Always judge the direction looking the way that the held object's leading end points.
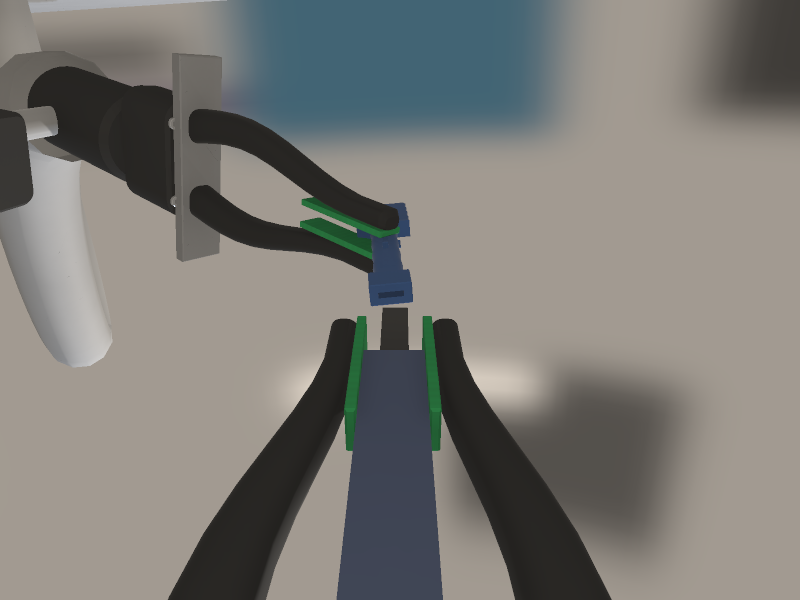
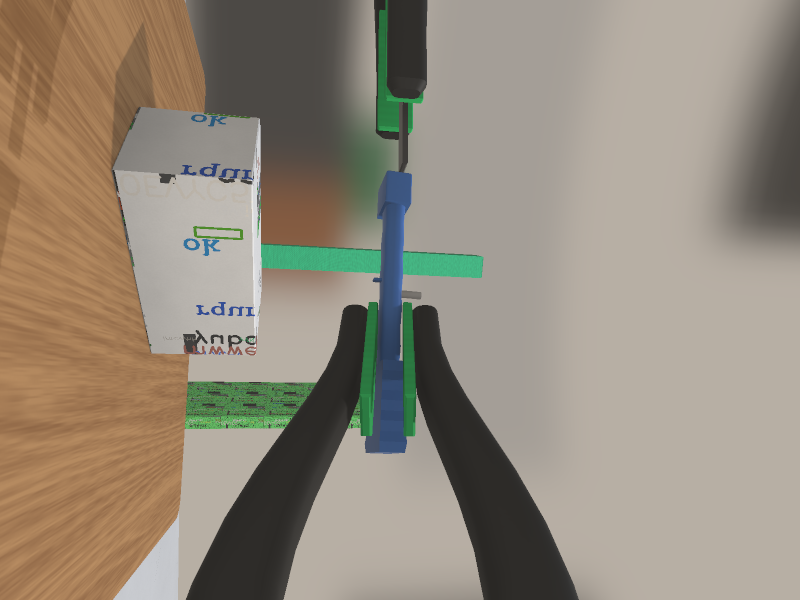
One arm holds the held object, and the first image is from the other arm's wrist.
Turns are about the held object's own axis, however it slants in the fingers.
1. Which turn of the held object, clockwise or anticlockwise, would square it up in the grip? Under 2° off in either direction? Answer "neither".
Anticlockwise
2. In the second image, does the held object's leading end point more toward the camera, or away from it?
Away
